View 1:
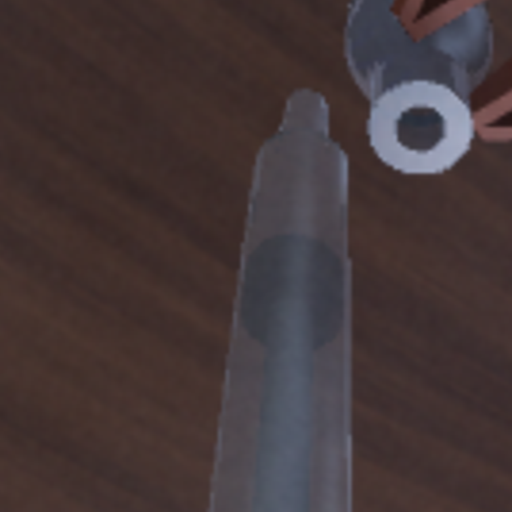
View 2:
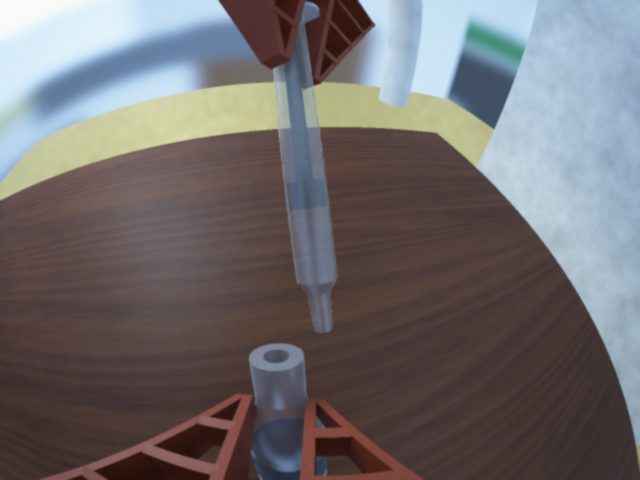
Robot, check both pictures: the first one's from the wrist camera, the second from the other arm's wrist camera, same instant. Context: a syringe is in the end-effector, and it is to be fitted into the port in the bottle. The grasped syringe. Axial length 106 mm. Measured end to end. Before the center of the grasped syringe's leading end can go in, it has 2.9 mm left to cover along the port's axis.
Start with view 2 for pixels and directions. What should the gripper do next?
Tilt the syringe's tail end 6° right, pivoting on its tip. Shift the syringe 12 mm left and 8 mm toward the camera. Then guide it straight in.
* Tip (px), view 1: [306, 106]
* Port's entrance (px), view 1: [420, 128]
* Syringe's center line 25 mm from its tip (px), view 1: [296, 235]
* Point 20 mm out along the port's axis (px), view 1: [421, 215]
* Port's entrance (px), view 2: [276, 355]
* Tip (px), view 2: [323, 328]
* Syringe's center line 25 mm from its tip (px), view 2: [311, 231]
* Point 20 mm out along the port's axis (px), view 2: [269, 271]
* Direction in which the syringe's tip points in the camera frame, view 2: [0.12, 0.99, 0.08]
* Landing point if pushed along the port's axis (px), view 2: [323, 338]
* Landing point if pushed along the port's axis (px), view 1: [308, 96]
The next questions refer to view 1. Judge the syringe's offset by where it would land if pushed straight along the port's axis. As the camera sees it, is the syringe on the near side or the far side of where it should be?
the near side
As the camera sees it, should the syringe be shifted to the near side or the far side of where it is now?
the far side
